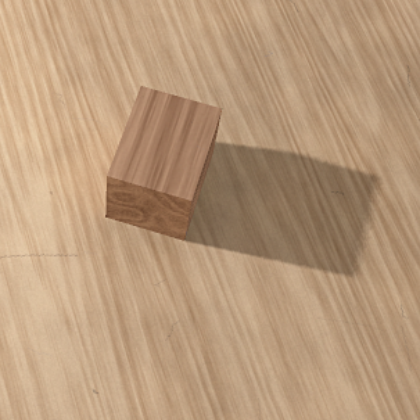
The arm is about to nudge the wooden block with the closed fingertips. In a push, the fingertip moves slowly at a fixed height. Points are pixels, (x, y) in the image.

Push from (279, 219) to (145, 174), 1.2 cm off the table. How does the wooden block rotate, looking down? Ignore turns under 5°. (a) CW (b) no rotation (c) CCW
a
